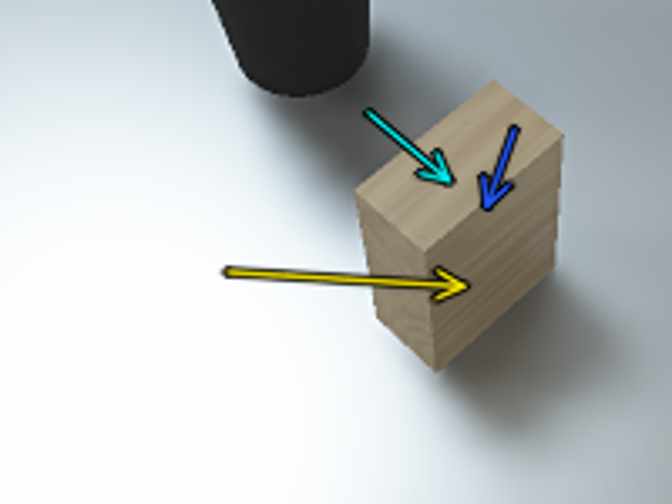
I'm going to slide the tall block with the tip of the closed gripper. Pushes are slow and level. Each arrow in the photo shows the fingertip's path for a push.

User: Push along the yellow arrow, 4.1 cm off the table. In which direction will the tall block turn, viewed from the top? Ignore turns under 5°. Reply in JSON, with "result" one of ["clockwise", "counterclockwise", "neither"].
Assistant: {"result": "counterclockwise"}
